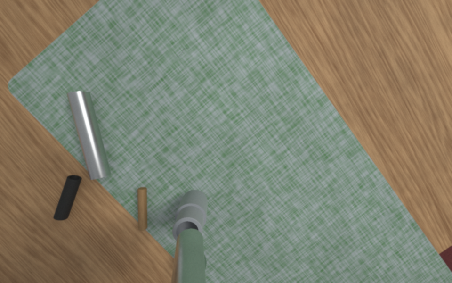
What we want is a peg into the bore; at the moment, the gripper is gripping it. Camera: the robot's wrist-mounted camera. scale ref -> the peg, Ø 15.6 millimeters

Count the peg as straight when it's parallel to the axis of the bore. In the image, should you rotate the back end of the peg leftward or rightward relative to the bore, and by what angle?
Leftward, 7°
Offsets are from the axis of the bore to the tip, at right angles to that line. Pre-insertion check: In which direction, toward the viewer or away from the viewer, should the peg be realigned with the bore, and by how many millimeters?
Away from the viewer, 8.9 mm
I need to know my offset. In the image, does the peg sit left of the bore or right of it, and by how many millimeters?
Right of it, 2.9 mm
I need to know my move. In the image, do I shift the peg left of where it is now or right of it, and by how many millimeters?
Left of it, 2.9 mm
